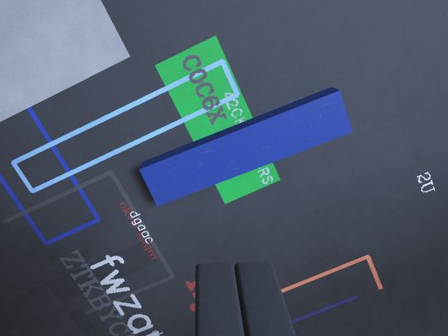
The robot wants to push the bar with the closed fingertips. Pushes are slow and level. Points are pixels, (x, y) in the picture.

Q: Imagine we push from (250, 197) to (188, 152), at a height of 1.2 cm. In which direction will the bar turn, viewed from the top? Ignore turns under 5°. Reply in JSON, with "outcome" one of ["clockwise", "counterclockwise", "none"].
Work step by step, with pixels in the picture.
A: In the picture, it goes mostly left.
The center of mass is at (243, 147).
The push's line passes below the center of mass.
Pushing left, below the center of mass, turns it clockwise.
Answer: {"outcome": "clockwise"}
